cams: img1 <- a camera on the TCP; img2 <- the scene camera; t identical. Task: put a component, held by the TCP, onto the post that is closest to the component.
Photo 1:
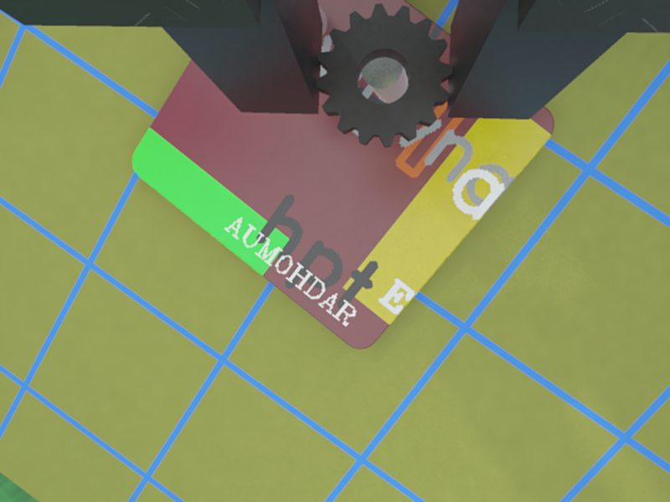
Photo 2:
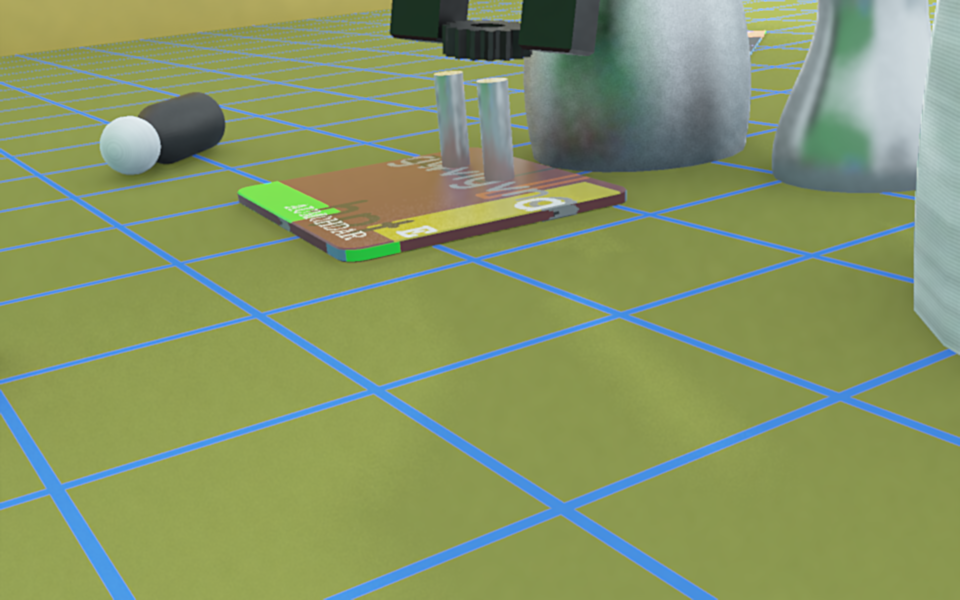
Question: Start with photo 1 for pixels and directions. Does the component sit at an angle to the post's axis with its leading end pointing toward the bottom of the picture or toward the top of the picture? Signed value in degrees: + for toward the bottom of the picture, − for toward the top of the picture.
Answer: 0

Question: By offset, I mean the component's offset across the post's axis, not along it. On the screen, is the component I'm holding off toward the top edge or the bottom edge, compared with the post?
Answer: bottom

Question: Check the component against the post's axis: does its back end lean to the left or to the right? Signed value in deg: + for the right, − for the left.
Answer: 6
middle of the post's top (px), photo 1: (381,67)
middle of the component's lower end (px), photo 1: (383,83)
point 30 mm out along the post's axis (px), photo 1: (359,26)
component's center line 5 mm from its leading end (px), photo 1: (383,78)
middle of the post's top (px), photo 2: (492,80)
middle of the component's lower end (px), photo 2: (487,54)
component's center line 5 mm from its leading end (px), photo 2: (487,33)
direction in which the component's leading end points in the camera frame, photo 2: [-0.01, 0.93, 0.36]
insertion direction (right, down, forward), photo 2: [0.08, 0.95, 0.32]
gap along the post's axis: 6.9 mm
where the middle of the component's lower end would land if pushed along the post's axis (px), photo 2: (489,82)
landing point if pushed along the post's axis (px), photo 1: (386,88)

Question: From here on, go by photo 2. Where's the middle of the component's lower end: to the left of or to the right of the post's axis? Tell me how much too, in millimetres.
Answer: 0.7 mm left

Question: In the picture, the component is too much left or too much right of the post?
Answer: Too much left
